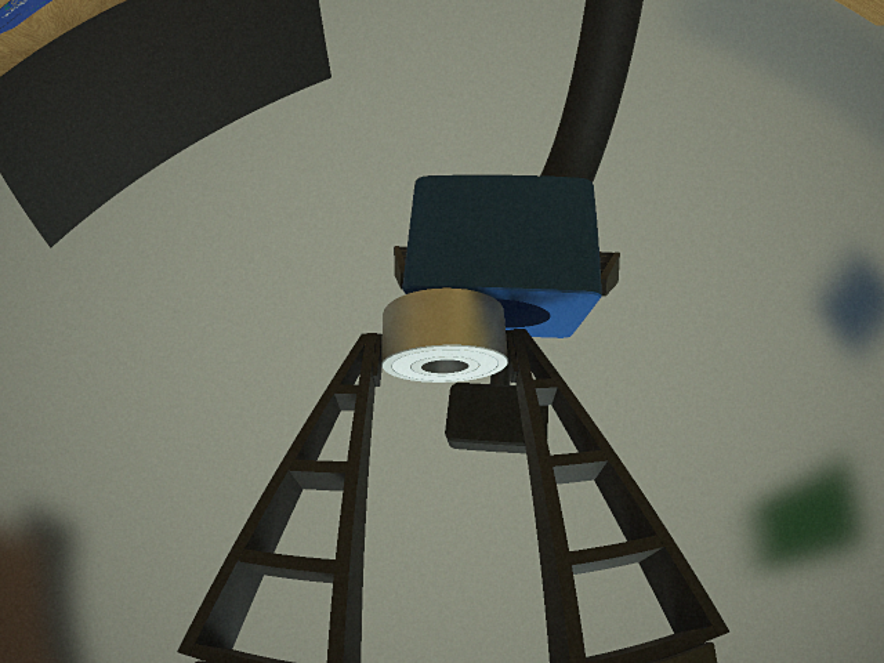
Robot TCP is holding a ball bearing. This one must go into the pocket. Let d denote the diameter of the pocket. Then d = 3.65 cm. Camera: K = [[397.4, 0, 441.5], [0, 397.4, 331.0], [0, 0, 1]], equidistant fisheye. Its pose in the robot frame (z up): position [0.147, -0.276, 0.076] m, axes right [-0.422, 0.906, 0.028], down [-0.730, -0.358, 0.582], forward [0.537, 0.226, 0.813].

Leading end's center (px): (443,316)
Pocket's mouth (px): (494,315)
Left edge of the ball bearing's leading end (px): (383,318)
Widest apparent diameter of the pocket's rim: 113 px
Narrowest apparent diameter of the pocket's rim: 29 px
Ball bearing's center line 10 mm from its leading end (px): (444,348)
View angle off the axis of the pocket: 75.3 degrees
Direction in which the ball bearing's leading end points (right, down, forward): [-0.03, -0.93, 0.37]
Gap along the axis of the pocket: 3.6 mm
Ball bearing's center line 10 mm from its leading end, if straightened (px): (440,349)
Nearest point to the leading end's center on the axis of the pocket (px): (493,326)
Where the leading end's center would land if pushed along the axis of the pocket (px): (444,304)
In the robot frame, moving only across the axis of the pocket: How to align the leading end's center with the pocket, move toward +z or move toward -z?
+z
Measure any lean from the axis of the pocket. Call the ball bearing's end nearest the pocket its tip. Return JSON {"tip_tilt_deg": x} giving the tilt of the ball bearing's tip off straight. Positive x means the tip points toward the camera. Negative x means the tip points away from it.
{"tip_tilt_deg": -9.4}
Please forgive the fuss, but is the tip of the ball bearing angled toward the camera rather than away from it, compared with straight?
No
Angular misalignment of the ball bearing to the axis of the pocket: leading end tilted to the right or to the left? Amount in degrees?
6.3 degrees left
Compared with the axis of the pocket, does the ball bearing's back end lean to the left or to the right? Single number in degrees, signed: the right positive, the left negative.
6.3
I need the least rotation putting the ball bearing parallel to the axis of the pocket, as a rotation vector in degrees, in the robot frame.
[-2, 9, 6]
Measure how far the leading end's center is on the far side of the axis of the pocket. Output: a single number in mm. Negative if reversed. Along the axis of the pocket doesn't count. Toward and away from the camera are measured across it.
-9.0
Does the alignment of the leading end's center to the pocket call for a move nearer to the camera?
No
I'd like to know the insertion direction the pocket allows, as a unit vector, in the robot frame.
[0.79, 0.46, -0.40]
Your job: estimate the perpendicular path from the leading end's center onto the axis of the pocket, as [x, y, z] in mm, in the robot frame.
[-4.7, 15.3, 8.4]
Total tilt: 11.3 degrees
